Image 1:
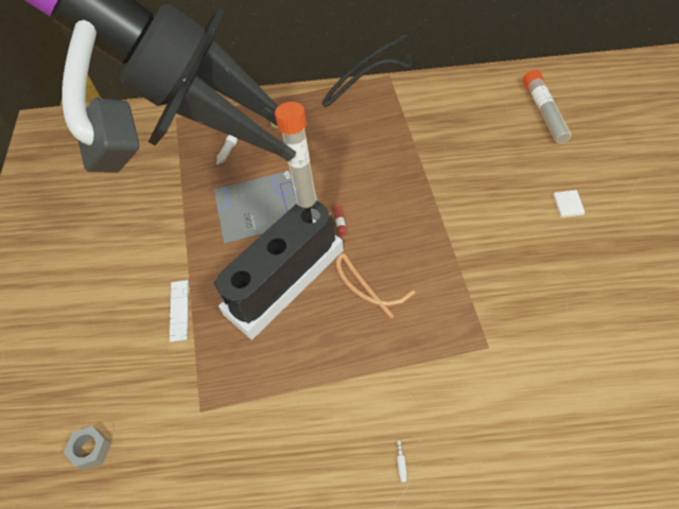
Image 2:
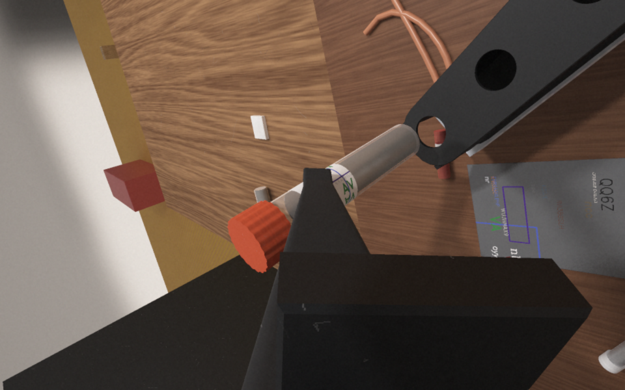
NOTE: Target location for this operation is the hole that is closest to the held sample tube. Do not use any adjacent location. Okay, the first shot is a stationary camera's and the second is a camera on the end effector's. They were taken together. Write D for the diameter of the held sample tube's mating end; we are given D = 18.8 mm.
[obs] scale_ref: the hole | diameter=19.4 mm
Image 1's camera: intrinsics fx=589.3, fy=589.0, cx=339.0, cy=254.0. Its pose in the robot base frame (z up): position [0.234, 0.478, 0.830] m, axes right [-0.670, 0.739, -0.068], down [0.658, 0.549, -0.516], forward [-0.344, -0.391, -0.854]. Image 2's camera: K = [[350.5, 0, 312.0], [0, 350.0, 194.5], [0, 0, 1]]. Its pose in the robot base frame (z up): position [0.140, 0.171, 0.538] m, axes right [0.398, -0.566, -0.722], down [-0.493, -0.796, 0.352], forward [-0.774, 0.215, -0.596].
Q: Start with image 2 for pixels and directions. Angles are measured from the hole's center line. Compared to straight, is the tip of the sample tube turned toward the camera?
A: Yes
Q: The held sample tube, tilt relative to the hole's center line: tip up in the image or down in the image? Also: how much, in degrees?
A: up, 6 degrees
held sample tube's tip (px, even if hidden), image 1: [306, 200]
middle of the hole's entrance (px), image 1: [310, 215]
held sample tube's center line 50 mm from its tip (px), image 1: [299, 162]
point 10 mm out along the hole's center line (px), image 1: [309, 209]
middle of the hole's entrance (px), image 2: [430, 132]
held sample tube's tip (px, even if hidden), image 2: [405, 140]
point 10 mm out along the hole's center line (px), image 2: [421, 136]
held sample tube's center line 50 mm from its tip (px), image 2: [345, 180]
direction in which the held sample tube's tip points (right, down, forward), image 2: [0.70, -0.46, 0.55]
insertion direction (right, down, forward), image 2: [0.72, -0.35, 0.60]
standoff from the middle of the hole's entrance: 28 mm
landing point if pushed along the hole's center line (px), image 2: [431, 127]
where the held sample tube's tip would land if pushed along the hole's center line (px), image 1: [309, 217]
